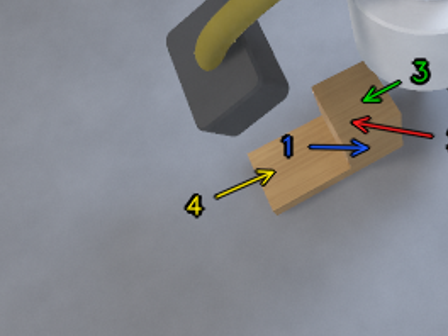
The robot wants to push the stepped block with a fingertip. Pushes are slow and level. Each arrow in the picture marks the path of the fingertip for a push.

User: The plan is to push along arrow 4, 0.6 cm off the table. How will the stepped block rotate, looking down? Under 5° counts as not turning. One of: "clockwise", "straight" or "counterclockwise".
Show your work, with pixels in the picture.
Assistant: The push goes from (216, 196) to (272, 172).
In the picture, it goes mostly right.
The center of mass is at (345, 128). Projected to the push's height, it's at (348, 137).
The push's line passes through the center of mass.
Pushing right, through the center of mass, slides it with almost no turn.
Answer: straight
